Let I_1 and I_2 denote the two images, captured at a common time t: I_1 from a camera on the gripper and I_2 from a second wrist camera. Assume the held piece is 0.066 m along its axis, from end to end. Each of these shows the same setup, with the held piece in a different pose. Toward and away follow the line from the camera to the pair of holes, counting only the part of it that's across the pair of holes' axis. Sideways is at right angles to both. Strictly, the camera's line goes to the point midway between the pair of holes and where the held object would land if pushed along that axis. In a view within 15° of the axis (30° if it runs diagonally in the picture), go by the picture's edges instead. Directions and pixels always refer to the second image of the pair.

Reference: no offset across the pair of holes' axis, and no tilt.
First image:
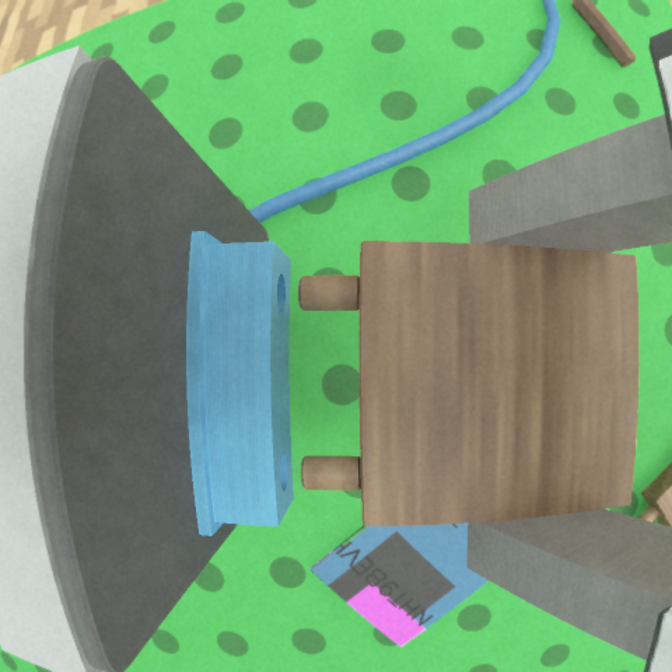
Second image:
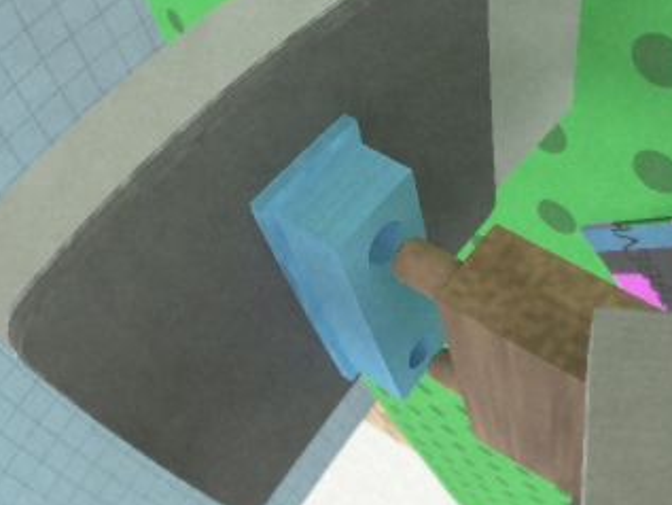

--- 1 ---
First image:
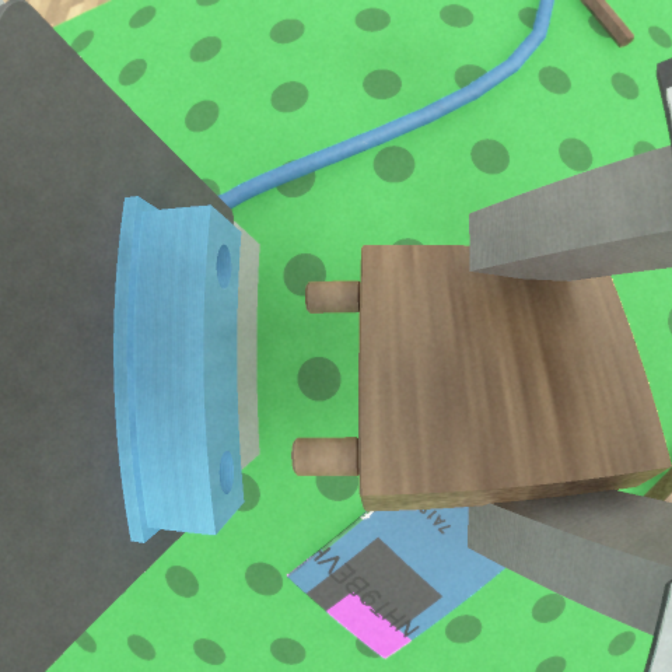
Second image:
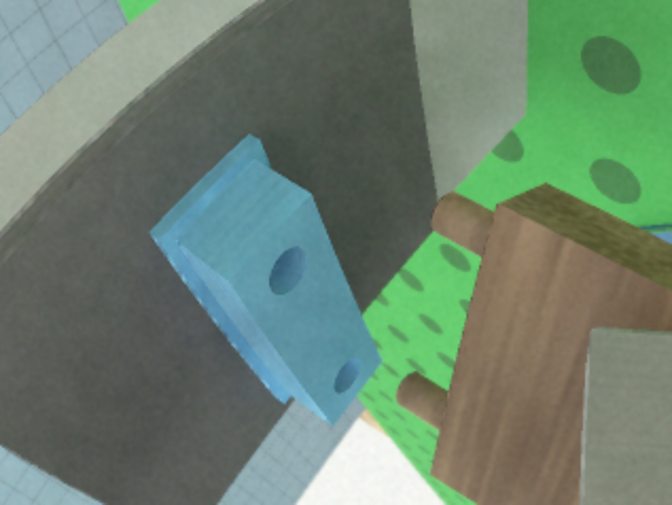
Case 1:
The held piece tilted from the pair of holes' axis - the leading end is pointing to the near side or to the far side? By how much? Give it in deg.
far side, 1°
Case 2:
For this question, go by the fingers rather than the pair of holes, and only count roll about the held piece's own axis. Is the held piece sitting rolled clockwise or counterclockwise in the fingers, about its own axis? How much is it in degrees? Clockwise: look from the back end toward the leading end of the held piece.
clockwise, 31°
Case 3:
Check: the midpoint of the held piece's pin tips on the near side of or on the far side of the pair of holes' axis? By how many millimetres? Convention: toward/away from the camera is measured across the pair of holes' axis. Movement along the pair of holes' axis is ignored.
far side, 4.1 mm
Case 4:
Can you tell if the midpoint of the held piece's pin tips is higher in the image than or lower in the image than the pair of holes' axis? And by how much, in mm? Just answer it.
higher, 12.0 mm

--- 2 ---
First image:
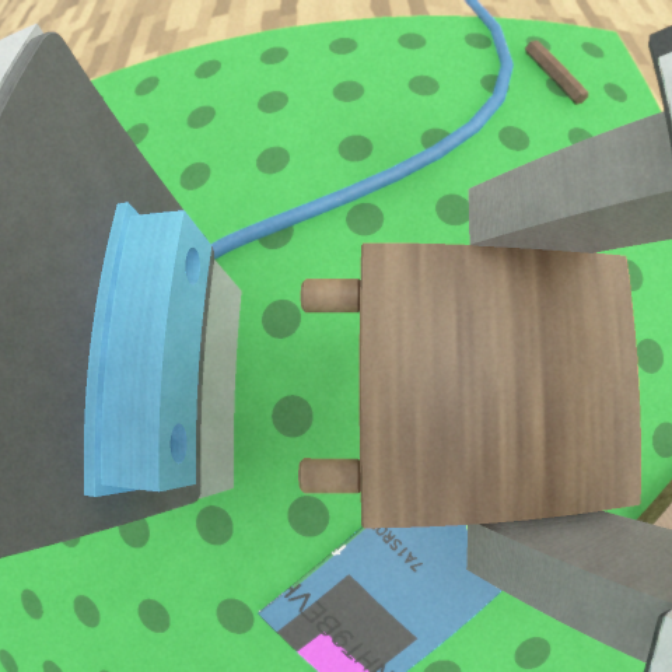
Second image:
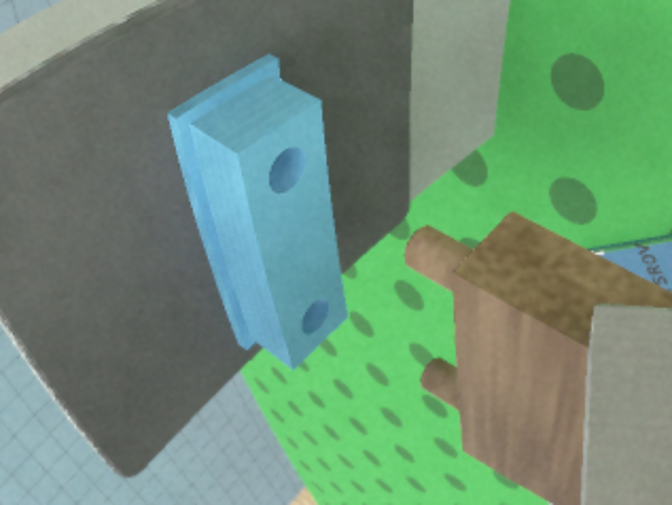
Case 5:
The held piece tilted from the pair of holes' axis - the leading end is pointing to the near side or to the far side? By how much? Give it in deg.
0°
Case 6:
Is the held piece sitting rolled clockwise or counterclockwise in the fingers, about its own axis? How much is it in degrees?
clockwise, 8°
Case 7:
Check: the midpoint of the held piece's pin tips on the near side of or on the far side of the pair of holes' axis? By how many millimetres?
far side, 7.1 mm

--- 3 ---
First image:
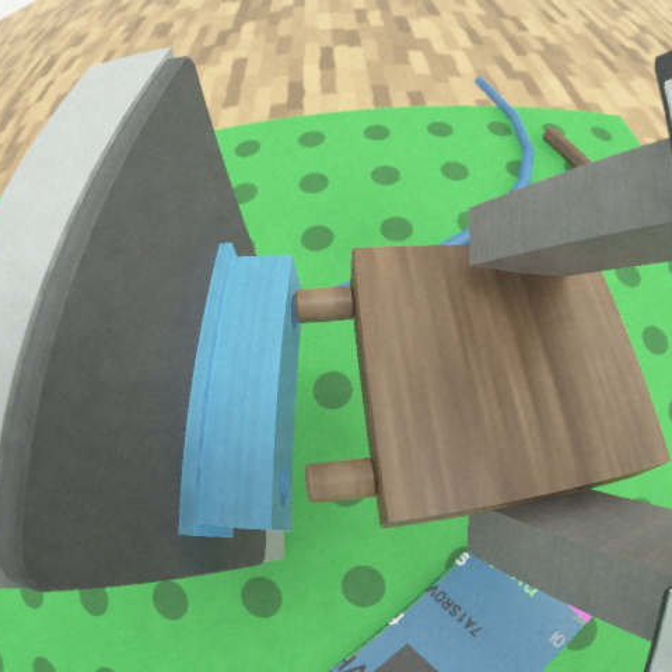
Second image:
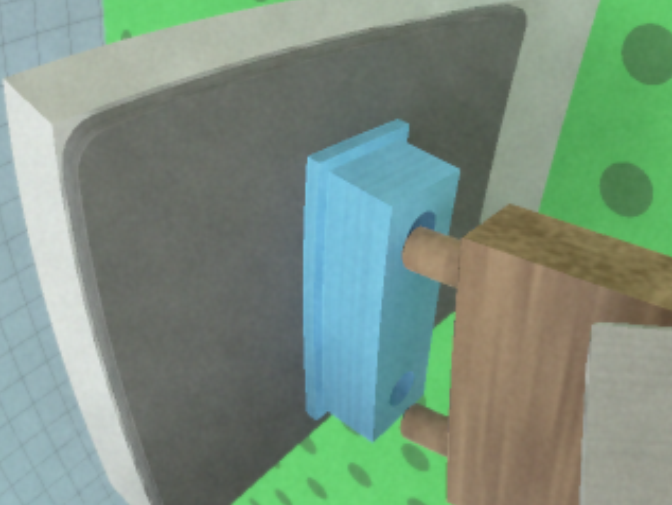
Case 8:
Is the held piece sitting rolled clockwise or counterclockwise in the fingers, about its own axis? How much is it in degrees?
clockwise, 27°
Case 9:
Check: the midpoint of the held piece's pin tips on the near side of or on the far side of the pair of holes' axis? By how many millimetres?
near side, 2.3 mm
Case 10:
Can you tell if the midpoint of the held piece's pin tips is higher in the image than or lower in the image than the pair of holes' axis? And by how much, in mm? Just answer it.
lower, 3.1 mm

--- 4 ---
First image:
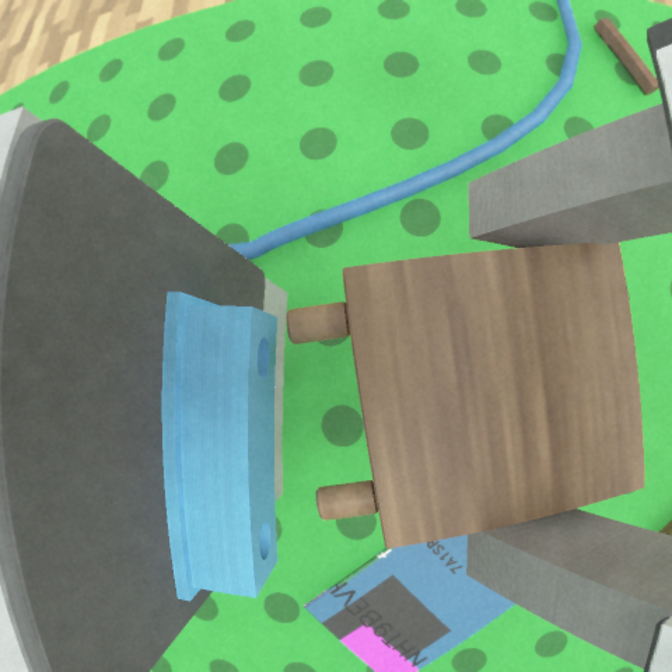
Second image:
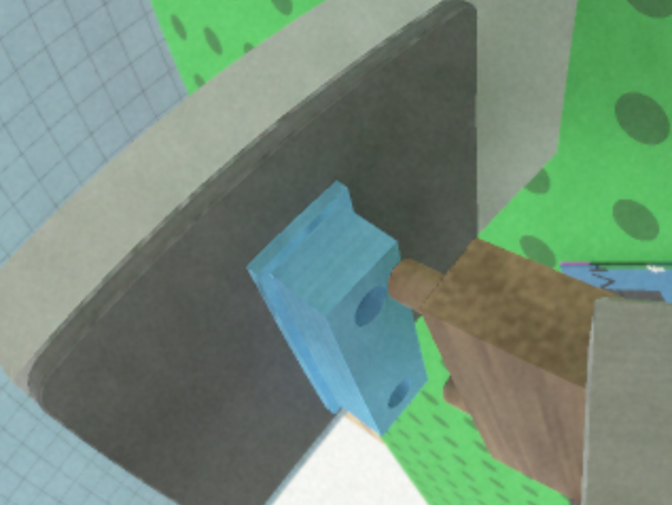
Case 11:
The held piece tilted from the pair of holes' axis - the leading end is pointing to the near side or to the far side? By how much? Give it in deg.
far side, 9°
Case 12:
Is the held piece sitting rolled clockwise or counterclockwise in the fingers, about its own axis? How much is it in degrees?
0°
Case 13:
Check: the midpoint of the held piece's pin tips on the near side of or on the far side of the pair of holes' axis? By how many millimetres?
near side, 4.3 mm
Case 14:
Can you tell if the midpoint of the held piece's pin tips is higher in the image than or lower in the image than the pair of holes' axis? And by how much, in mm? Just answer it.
higher, 6.6 mm
